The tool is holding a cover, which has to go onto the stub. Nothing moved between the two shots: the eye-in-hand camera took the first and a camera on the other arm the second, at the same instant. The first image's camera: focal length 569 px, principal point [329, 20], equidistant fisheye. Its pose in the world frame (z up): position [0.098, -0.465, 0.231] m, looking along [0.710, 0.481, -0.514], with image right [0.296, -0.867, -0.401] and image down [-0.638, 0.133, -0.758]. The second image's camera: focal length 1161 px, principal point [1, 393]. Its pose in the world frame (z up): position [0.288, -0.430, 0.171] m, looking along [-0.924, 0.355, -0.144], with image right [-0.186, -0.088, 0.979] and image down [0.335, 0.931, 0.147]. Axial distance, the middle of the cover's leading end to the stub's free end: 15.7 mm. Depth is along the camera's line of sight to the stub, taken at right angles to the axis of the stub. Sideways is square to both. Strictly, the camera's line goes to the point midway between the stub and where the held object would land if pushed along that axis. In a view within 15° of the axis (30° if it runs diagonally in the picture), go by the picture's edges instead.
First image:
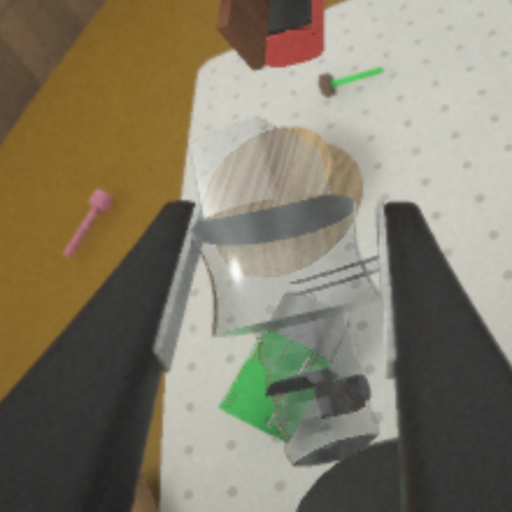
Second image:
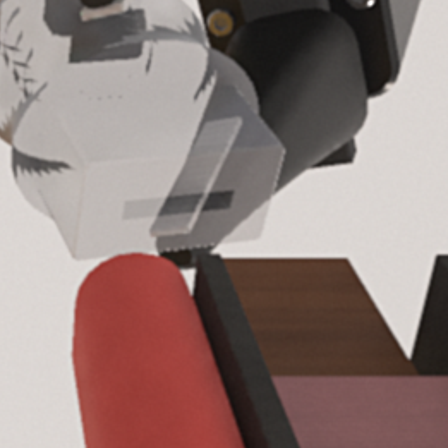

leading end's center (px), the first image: [258, 146]
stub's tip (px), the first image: [241, 49]
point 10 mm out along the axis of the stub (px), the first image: [235, 94]
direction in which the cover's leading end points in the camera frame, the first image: [-0.26, -0.82, 0.52]
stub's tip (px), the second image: [282, 267]
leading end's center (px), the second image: [178, 204]
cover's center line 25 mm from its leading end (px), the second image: [109, 98]
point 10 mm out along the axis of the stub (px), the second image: [262, 227]
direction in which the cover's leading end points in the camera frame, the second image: [0.26, 0.68, -0.69]
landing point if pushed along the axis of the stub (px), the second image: [201, 266]
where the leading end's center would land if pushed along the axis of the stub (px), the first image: [263, 75]

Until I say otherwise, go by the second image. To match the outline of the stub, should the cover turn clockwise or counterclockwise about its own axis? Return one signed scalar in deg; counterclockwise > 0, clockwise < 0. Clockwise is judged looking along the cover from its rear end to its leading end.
-1

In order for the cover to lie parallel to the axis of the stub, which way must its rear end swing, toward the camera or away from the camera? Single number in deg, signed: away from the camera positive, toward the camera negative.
16

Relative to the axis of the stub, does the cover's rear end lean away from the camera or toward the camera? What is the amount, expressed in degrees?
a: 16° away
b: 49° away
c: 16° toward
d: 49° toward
c

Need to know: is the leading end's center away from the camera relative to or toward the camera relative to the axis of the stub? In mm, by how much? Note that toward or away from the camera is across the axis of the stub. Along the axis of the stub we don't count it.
4.1 mm toward

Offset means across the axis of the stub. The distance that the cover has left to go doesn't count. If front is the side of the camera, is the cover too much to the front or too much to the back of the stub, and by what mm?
Too much to the front, 4.1 mm.

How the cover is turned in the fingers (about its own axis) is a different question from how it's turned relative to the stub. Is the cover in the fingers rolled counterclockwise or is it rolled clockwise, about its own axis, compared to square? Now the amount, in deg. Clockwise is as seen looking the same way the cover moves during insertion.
21° counterclockwise

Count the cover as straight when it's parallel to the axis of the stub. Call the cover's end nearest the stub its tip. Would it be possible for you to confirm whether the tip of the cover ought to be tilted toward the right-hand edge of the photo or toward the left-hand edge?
It ought to be tilted toward the left-hand edge.

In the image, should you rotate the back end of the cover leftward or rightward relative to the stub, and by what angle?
Rightward, 7°

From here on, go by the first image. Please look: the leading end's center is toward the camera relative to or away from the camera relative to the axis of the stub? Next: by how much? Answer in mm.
7.3 mm away

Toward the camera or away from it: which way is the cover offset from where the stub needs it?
Away
